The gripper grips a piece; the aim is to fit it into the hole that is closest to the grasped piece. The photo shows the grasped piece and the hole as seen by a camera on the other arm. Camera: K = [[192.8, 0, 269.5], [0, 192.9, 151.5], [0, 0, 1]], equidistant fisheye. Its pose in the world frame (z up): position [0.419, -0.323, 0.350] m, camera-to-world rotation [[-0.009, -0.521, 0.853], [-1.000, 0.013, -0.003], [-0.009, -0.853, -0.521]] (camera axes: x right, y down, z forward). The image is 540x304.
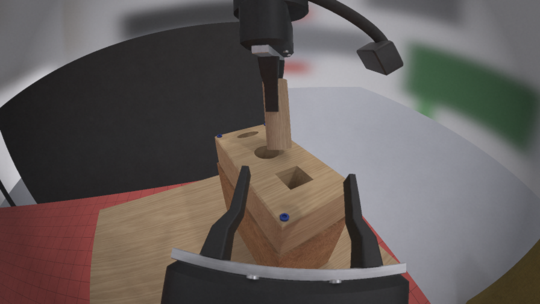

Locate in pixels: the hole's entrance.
(266, 152)
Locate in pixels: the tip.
(279, 148)
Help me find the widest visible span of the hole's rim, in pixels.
25
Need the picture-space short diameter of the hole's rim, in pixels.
13
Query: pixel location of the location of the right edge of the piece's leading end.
(291, 147)
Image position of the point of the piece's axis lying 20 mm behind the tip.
(278, 128)
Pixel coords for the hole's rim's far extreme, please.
(267, 145)
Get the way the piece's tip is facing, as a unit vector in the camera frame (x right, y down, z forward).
[0.07, 0.99, 0.14]
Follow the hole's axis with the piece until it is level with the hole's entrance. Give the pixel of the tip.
(279, 155)
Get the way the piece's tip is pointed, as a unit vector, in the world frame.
[-0.40, -0.06, -0.92]
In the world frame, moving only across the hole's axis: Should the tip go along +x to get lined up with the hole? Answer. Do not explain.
Yes
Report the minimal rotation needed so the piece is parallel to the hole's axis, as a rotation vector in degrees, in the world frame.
[3, -23, 0]
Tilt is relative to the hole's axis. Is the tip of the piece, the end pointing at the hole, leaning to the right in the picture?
Yes
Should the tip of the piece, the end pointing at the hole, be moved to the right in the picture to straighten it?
No
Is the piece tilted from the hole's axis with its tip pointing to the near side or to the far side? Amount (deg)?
23.4° to the near side
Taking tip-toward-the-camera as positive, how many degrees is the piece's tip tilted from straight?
23.4 degrees
